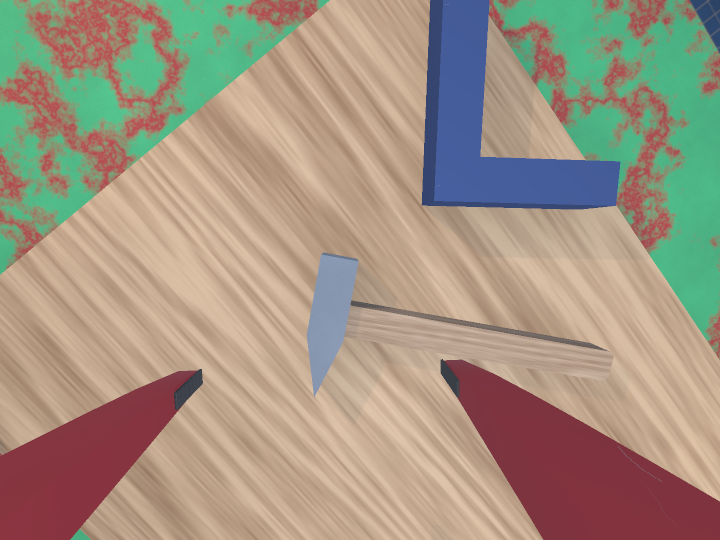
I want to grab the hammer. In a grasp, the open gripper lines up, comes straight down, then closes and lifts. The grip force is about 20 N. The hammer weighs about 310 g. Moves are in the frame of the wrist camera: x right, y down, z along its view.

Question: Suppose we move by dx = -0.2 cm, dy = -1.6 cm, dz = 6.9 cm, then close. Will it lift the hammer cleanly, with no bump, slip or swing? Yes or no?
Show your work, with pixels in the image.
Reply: Open fingertips: (254, 311) and (408, 306)
Their height above the table: 2.5 cm
Way in: clear.
Between the pads: nothing. They close 0.2 cm short of it.
Answer: No
